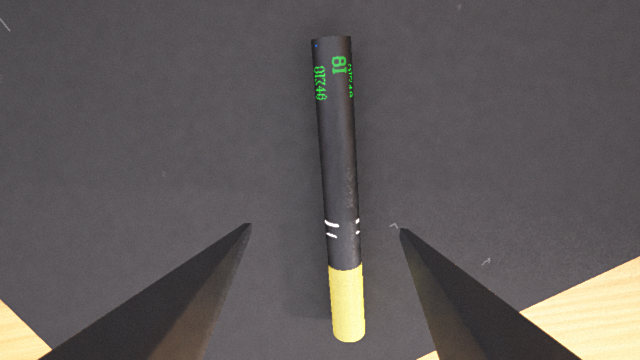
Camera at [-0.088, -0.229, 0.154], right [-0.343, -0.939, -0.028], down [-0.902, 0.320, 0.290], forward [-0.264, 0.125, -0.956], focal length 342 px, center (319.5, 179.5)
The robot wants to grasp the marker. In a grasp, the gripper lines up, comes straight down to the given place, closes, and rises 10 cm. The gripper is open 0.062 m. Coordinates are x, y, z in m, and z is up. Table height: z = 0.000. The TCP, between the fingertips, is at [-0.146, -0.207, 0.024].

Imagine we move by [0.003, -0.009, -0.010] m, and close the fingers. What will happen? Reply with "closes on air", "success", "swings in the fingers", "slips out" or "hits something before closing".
slips out

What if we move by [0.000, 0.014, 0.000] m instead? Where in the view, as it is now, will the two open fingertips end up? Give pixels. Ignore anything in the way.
[220, 238] and [366, 243]
